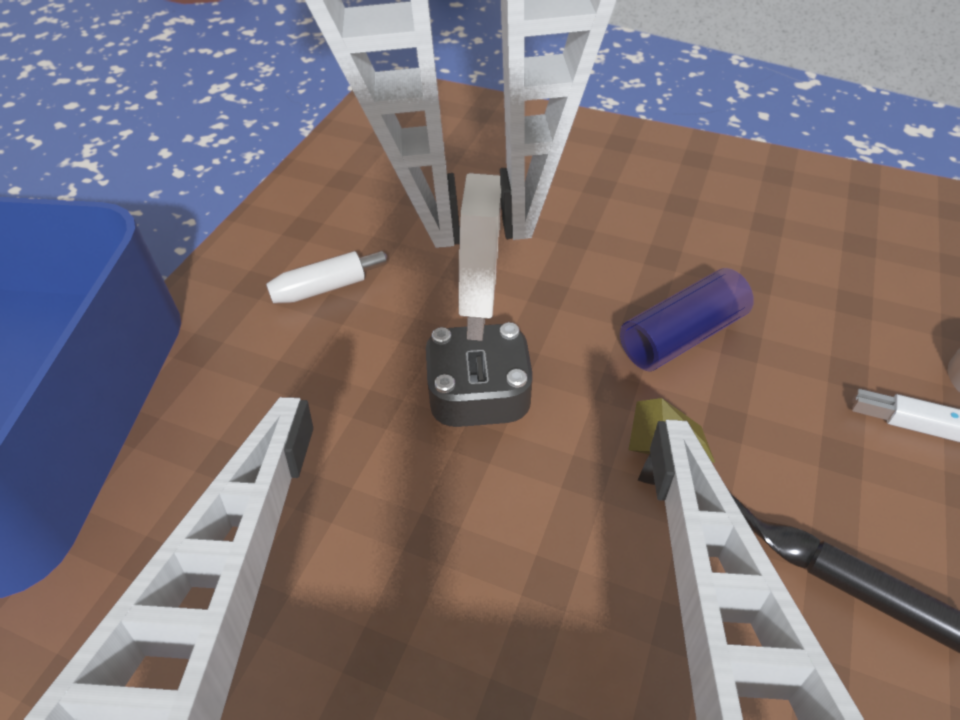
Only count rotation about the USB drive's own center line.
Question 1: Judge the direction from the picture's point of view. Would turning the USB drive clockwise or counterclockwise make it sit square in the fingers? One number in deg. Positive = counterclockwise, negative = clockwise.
+9.7

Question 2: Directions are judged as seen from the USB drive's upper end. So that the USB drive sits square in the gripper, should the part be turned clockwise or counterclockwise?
Counterclockwise

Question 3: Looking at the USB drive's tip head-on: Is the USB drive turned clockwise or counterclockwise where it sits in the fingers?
Counterclockwise

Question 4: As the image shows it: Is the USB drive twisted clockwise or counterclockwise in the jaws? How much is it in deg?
9.7° clockwise
